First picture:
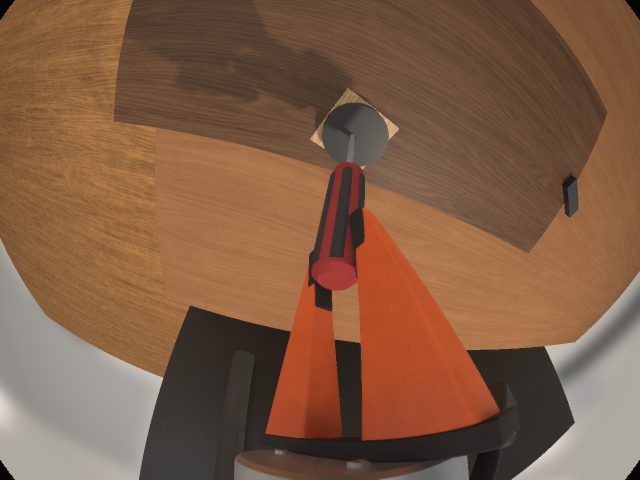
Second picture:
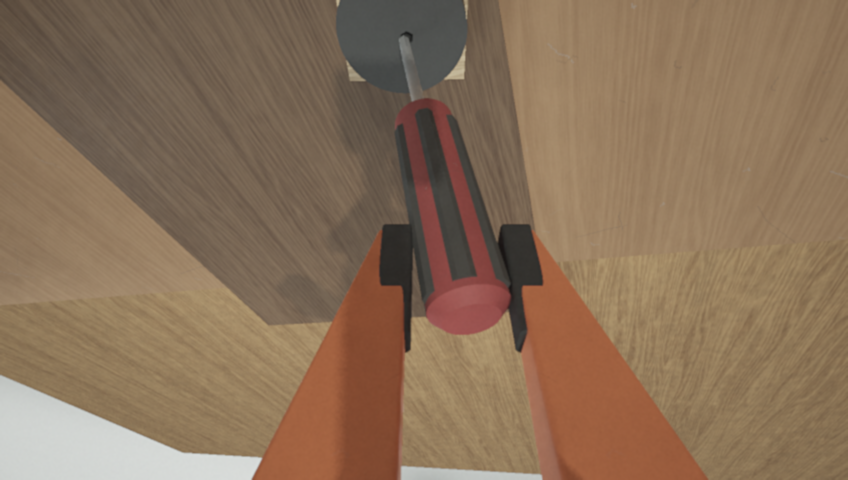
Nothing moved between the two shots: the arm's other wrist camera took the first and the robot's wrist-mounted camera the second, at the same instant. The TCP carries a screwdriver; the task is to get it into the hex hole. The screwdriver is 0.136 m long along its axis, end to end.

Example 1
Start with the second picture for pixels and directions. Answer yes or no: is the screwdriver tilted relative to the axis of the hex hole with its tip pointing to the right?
no
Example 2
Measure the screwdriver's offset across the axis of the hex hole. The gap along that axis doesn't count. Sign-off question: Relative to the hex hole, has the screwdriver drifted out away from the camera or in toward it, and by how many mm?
Out away from the camera, 1.0 mm
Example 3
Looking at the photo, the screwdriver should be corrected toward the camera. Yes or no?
Yes
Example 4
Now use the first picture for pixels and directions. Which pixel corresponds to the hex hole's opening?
(352, 137)
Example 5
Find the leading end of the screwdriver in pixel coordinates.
(352, 136)
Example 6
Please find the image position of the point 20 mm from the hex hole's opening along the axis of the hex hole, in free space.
(354, 145)
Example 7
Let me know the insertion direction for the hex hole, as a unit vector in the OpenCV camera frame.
[0.05, -0.67, 0.74]
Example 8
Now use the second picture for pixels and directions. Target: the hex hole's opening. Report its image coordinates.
(406, 38)
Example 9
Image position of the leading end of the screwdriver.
(403, 40)
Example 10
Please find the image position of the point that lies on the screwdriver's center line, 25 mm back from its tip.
(410, 70)
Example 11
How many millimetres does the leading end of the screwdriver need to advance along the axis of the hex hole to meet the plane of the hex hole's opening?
0.4 mm
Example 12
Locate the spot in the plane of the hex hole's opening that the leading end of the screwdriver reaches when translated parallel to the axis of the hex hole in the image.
(403, 40)
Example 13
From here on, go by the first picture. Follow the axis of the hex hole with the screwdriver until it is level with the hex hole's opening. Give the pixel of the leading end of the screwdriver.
(352, 136)
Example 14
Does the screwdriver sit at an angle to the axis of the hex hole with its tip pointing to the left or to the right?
right
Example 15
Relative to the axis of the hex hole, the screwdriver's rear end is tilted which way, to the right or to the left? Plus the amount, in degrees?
7 degrees left
